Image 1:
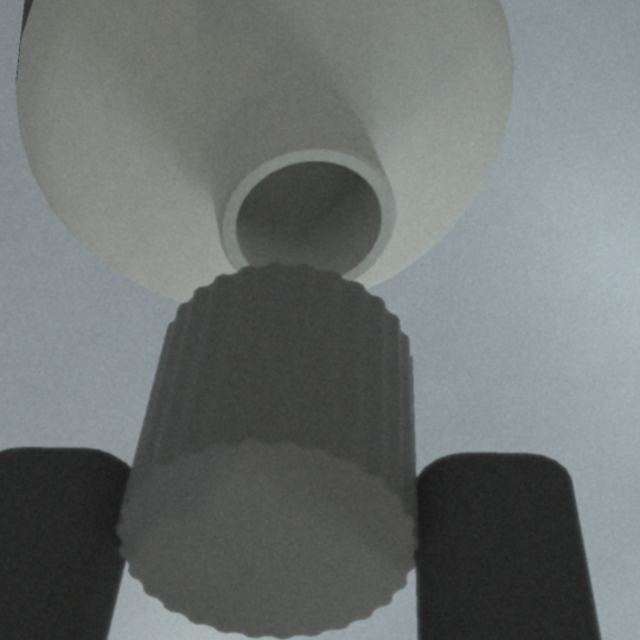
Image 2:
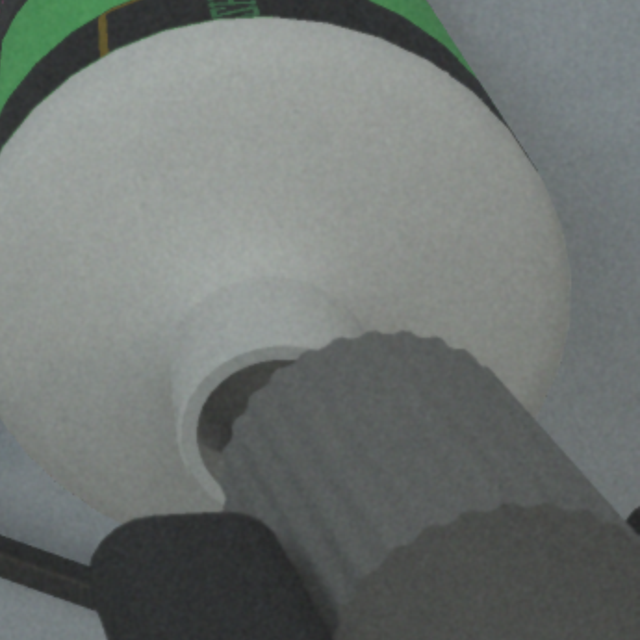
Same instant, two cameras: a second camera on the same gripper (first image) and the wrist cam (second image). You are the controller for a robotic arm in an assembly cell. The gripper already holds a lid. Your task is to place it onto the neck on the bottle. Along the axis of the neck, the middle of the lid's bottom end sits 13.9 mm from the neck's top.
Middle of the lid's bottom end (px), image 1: [288, 364]
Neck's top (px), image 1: [309, 225]
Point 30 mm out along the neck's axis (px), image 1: [368, 426]
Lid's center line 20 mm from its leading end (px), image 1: [271, 524]
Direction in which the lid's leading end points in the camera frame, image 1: [0.00, -0.61, 0.79]
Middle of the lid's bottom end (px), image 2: [370, 465]
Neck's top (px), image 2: [285, 436]
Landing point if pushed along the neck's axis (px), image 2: [343, 375]
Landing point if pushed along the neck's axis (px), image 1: [269, 280]
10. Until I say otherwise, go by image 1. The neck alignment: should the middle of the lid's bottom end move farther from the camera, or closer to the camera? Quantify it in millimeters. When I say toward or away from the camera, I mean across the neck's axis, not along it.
Closer, 5 mm
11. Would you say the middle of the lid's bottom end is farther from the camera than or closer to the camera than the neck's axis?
Farther
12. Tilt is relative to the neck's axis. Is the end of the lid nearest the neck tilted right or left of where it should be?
right
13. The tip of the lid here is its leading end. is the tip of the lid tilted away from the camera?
yes
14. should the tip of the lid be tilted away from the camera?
no
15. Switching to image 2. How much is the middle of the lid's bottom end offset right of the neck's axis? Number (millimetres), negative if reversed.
6
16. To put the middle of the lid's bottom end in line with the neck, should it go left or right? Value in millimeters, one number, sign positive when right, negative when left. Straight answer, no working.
-6
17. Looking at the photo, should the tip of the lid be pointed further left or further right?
It should be pointed further right.
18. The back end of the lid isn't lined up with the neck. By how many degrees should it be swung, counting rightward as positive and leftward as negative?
-12°
